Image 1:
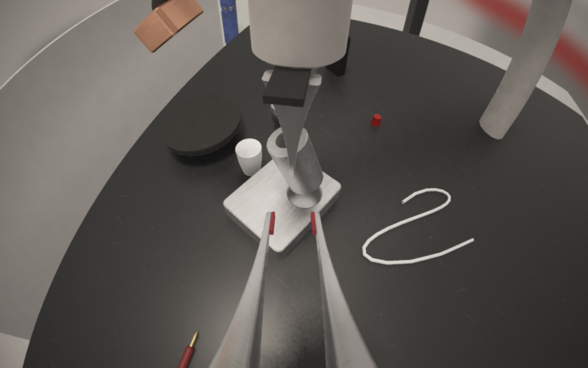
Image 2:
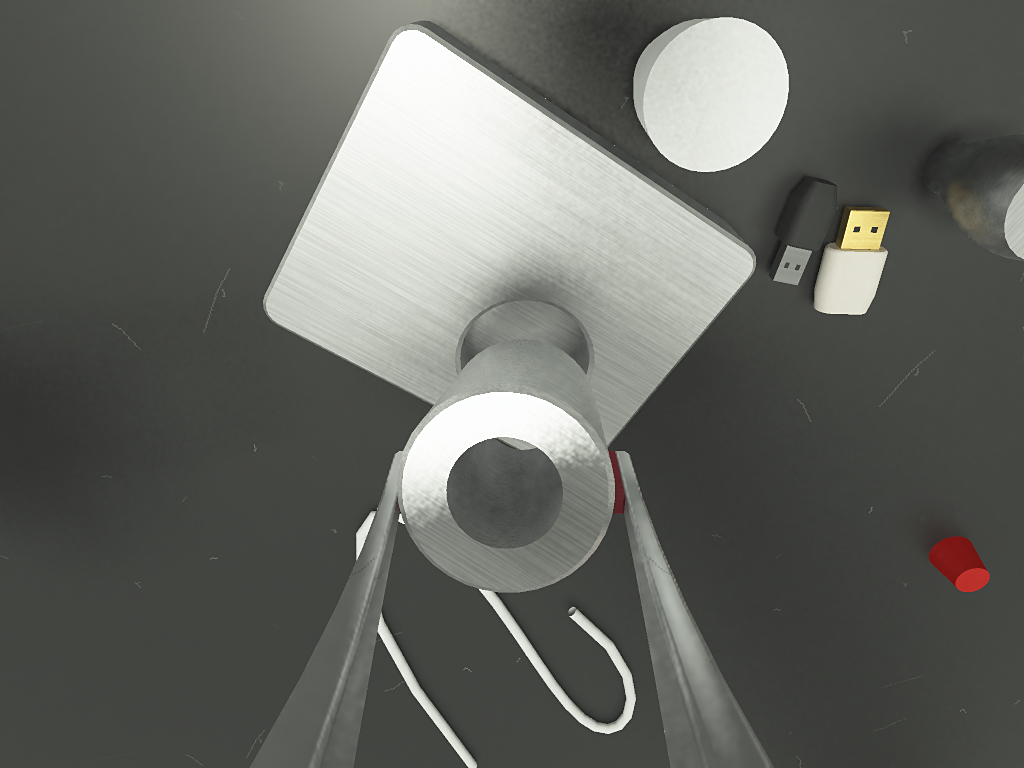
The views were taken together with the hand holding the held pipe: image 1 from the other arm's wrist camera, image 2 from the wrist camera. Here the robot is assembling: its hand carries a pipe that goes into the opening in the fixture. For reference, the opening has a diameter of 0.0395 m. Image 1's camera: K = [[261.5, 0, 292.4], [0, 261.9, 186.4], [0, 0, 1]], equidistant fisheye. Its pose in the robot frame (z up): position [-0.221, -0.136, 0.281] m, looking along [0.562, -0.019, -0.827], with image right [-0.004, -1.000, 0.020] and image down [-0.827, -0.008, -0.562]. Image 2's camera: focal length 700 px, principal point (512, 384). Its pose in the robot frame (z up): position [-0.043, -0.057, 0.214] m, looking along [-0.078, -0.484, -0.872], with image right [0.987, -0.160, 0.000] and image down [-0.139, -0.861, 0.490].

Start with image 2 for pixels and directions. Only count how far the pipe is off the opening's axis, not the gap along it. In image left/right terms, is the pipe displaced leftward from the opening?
Yes

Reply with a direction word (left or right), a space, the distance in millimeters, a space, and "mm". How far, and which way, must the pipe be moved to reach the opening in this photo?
right 1.1 mm

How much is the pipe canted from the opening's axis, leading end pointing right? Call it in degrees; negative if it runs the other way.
+3

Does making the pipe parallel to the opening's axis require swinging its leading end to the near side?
Yes

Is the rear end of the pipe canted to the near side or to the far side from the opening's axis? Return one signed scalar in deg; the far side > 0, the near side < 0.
-19

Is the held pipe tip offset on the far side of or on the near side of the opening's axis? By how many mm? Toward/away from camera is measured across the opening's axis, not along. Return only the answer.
Near side, 0.5 mm
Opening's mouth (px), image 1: (304, 192)
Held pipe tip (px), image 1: (305, 178)
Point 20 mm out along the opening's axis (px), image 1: (305, 182)
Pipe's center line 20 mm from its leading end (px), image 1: (300, 167)
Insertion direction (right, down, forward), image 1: [-0.02, 0.56, 0.83]
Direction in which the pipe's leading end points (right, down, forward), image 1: [0.30, 0.52, 0.80]
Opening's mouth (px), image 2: (524, 362)
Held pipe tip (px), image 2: (522, 412)
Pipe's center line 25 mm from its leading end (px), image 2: (517, 436)
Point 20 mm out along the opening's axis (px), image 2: (526, 396)
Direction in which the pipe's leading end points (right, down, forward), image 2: [0.07, -0.19, 0.98]
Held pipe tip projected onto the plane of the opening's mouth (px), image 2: (521, 361)
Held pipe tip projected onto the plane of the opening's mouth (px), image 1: (303, 193)

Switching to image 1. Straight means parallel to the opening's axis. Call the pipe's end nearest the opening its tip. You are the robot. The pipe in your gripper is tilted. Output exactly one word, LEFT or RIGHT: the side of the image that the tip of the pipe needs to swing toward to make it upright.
LEFT
